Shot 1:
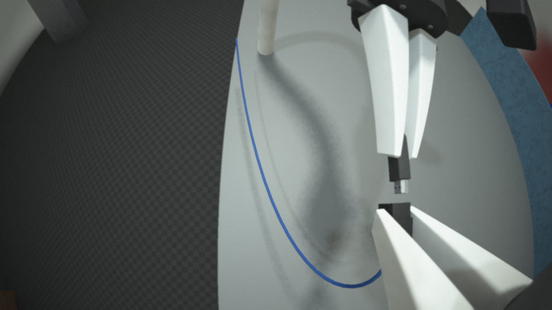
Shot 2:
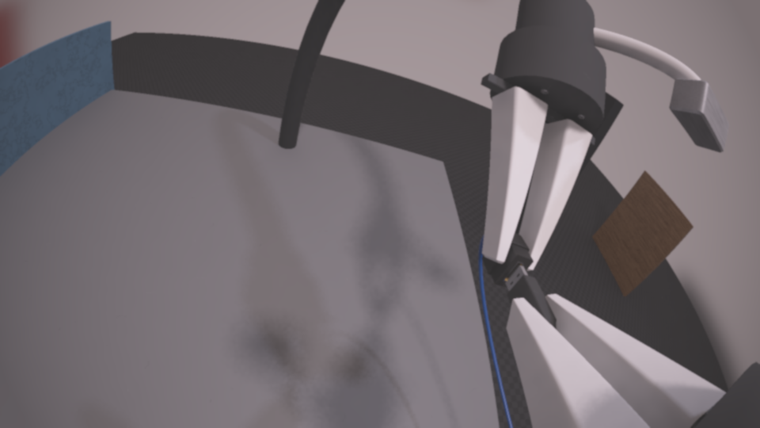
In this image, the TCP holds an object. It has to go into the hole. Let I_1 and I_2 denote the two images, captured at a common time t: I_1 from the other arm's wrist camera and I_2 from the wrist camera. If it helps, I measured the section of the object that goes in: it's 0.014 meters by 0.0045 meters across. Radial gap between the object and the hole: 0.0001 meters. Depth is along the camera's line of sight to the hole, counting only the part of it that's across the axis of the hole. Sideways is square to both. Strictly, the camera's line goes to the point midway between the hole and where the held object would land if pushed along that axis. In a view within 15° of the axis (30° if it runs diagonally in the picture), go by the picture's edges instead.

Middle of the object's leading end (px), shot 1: (400, 193)
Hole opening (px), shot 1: (393, 203)
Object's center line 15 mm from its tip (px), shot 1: (399, 172)
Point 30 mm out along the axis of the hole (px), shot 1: (391, 160)
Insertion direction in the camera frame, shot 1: [-0.02, 0.98, -0.21]
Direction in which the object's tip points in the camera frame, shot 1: [-0.01, 0.98, -0.22]
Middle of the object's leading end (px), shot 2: (515, 274)
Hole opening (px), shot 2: (514, 272)
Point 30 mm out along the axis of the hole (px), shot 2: (532, 310)
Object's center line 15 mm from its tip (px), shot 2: (524, 294)
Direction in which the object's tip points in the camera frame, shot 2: [-0.01, -0.53, 0.85]
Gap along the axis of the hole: 6.3 mm
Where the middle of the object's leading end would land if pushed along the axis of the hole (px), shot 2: (511, 267)
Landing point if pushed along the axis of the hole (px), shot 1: (400, 202)
